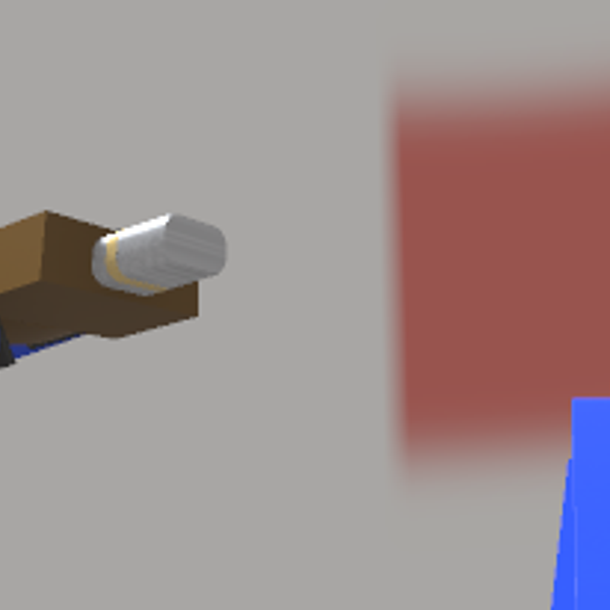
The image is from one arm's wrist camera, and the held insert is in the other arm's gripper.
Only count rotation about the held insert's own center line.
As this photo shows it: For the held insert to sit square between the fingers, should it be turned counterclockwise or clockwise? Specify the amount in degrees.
27° counterclockwise
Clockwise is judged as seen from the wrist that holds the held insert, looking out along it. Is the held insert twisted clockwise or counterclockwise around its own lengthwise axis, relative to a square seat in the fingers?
counterclockwise
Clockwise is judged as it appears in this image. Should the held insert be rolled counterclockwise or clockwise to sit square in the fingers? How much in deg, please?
27° counterclockwise
